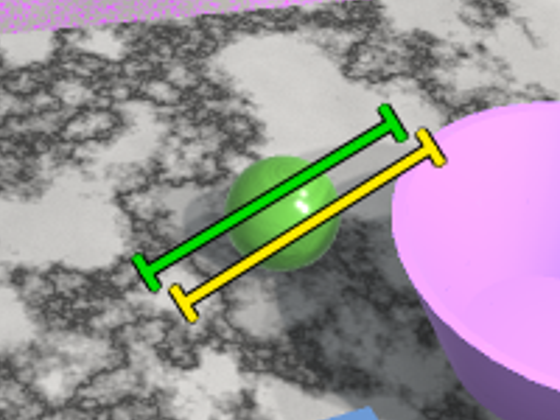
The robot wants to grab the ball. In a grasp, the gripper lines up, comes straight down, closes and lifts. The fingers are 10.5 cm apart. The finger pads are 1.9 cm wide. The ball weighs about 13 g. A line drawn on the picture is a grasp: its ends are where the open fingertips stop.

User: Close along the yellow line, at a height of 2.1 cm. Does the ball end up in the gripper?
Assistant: Yes.
